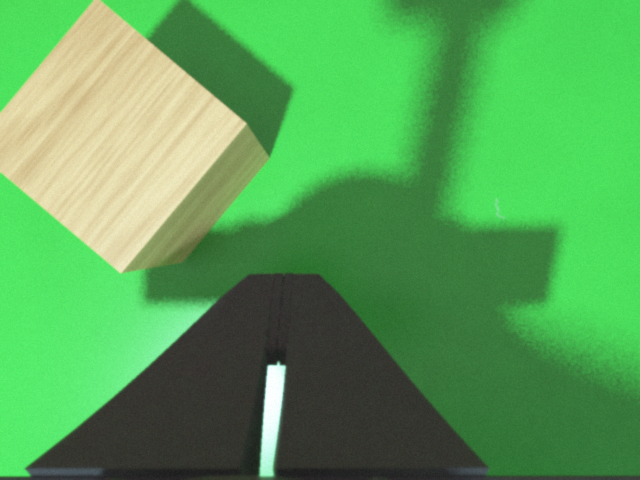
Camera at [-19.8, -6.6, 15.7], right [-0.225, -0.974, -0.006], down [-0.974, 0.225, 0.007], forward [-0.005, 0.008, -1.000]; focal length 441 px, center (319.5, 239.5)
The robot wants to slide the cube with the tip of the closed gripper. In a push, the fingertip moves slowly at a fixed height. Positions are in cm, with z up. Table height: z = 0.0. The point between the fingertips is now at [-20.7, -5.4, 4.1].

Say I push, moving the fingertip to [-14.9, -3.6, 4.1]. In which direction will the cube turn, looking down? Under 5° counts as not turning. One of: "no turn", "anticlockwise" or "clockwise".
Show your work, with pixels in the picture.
The push goes from [284, 280] to [168, 80].
In the picture, it goes mostly up.
The center of mass is at [147, 154]. Projected to the push's height, it's at [121, 141].
The push's line passes right of the center of mass.
Pushing up, right of the center of mass, turns it counterclockwise.
Answer: anticlockwise

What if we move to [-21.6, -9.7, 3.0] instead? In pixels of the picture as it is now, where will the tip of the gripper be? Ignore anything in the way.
[438, 274]

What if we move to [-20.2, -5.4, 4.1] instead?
[280, 263]
